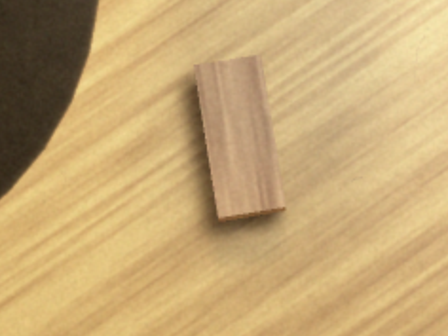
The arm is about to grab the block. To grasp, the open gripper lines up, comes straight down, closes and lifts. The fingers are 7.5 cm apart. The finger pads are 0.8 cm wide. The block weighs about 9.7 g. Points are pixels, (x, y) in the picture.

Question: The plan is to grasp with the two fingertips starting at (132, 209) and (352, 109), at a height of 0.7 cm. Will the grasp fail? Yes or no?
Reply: No
